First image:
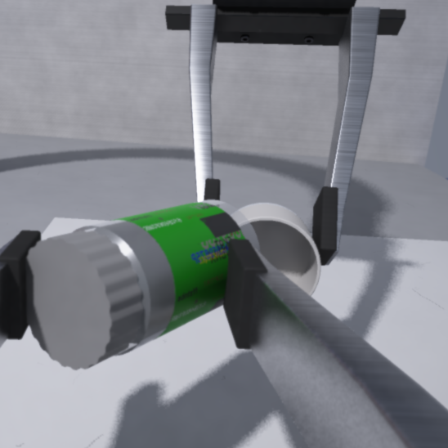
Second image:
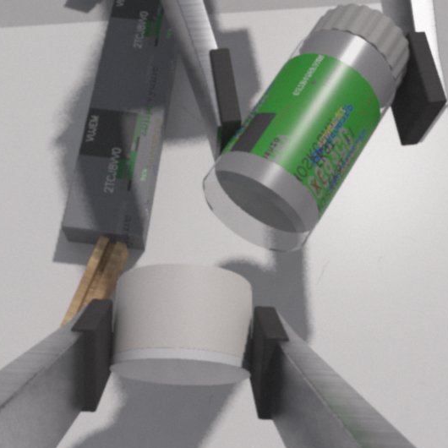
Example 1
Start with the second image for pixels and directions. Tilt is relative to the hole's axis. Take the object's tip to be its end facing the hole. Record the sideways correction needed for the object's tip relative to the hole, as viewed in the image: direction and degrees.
Right, 30°
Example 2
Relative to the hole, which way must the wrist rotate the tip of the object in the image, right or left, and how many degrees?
Right, 30 degrees
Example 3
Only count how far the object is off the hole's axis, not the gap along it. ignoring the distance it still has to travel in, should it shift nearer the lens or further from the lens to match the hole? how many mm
further from the lens, 11 mm
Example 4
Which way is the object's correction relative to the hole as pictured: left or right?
Left
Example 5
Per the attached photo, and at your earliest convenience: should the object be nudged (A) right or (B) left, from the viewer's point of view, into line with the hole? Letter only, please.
B
